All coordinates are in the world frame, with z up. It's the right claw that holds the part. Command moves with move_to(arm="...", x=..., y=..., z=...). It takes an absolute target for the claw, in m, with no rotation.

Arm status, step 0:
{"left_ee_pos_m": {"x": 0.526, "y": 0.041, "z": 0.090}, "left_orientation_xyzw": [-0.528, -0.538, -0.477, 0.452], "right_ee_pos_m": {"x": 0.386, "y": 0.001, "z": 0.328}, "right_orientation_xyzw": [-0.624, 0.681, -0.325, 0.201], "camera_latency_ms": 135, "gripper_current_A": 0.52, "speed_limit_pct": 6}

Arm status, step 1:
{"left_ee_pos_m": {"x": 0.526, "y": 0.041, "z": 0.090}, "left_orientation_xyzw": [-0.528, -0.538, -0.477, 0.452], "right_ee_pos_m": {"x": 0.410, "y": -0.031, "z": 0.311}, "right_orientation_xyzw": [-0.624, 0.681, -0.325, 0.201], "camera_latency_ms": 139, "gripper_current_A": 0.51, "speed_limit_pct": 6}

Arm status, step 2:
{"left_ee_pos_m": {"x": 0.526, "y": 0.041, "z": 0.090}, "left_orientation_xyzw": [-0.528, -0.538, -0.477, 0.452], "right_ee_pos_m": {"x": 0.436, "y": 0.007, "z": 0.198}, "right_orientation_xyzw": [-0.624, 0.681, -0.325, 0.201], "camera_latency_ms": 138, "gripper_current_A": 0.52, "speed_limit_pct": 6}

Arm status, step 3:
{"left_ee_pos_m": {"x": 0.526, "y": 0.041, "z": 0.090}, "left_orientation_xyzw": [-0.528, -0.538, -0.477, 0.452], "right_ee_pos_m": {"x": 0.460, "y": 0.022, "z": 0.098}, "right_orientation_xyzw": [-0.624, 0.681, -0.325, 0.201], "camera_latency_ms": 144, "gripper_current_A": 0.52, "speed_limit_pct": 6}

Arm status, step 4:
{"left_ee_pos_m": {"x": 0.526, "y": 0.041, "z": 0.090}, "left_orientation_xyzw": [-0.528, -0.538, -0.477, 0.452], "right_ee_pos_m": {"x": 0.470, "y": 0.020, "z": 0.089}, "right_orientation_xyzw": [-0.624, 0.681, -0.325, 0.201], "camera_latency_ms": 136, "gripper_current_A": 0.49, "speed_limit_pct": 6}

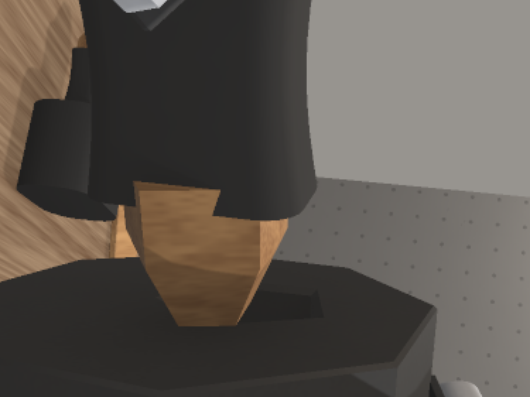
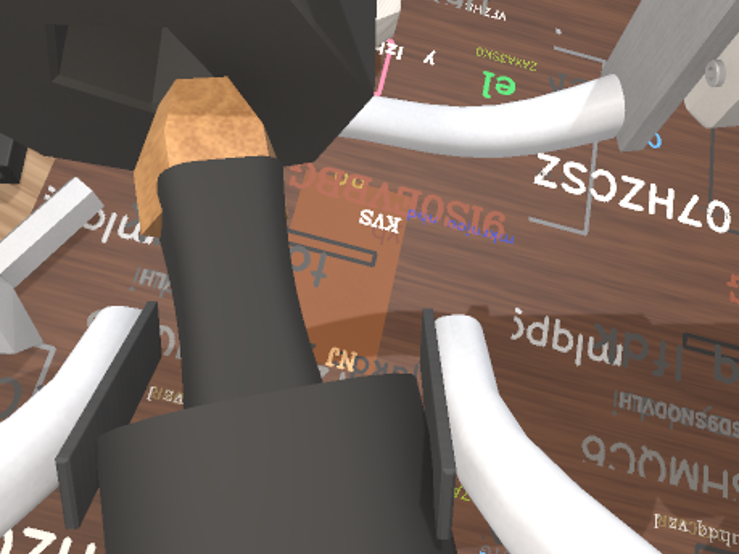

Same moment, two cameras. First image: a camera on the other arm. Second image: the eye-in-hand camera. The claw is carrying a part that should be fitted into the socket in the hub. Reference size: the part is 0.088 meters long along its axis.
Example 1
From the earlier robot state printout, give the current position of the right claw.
{"x": 0.470, "y": 0.020, "z": 0.089}

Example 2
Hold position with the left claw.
move_to(arm="left", x=0.526, y=0.041, z=0.090)
